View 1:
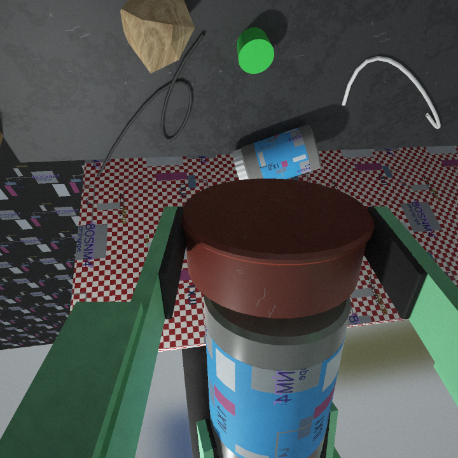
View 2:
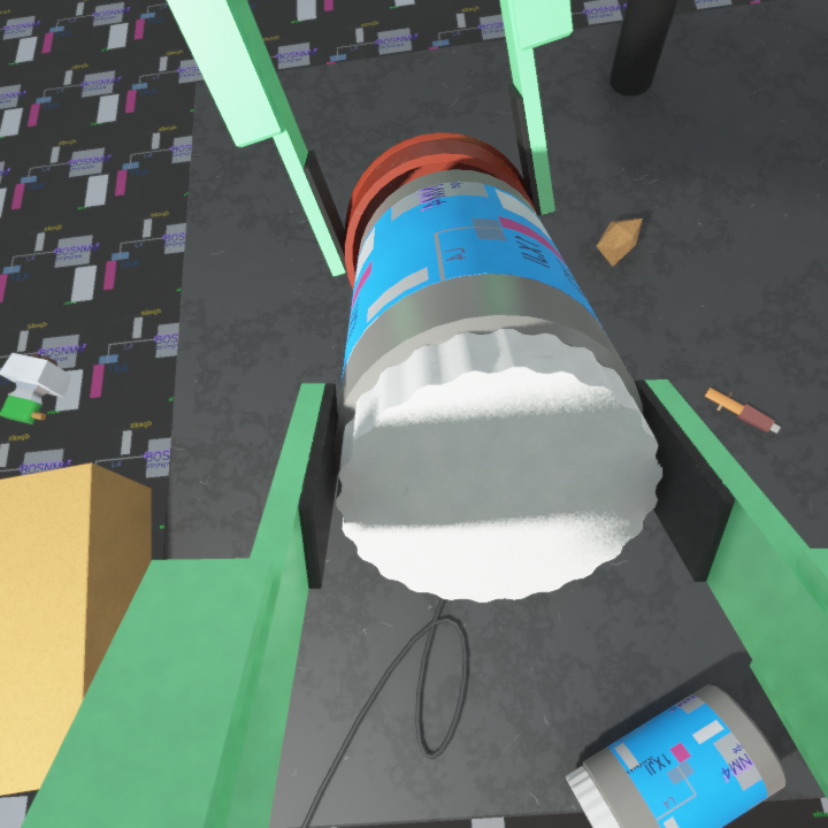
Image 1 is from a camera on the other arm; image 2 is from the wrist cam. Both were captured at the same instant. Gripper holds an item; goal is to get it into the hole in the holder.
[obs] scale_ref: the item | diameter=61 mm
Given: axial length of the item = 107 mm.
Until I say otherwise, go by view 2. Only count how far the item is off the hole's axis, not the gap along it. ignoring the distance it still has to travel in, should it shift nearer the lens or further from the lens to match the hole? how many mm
further from the lens, 2 mm
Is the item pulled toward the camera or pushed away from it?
pulled
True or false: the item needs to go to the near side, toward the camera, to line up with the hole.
False
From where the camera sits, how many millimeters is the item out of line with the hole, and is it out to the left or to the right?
2 mm, to the right
